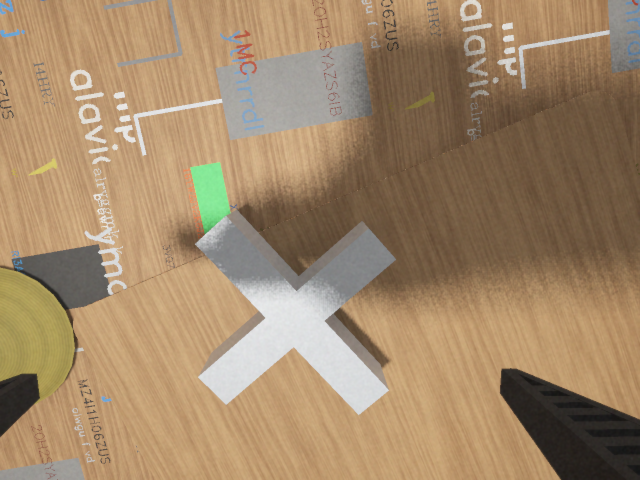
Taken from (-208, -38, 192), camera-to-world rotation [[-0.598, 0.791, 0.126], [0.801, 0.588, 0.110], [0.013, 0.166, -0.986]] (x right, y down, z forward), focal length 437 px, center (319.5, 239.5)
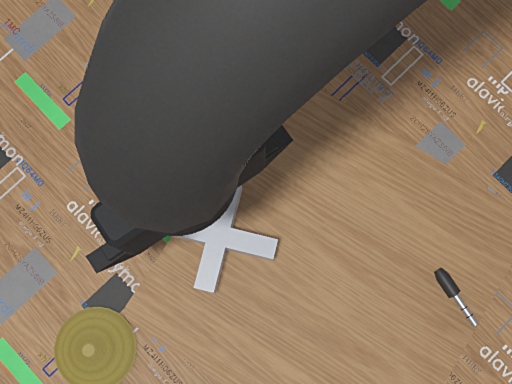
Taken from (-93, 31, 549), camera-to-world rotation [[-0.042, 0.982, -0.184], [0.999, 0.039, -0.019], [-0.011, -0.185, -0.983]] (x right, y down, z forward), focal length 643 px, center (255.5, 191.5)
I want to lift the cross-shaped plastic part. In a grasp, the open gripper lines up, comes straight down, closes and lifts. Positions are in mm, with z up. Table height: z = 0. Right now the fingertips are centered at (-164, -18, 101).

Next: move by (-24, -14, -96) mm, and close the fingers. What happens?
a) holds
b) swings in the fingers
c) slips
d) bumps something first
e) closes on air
c
